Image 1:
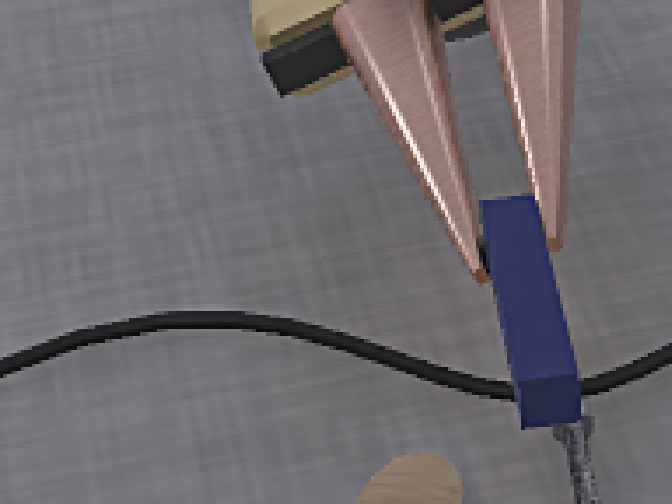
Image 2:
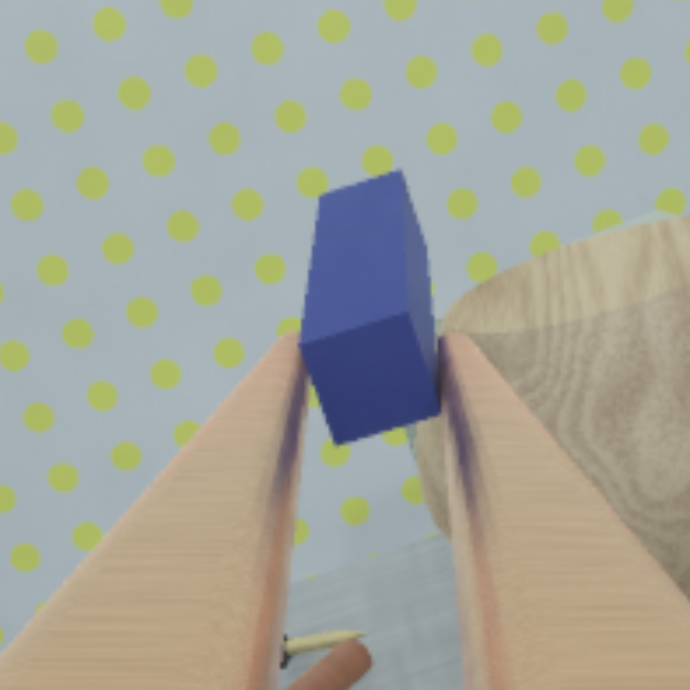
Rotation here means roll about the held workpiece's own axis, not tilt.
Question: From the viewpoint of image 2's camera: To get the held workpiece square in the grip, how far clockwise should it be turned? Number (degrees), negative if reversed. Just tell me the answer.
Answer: 19
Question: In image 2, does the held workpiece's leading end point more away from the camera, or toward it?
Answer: Away
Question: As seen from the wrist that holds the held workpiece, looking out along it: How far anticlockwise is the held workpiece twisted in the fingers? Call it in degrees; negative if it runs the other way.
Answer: 19
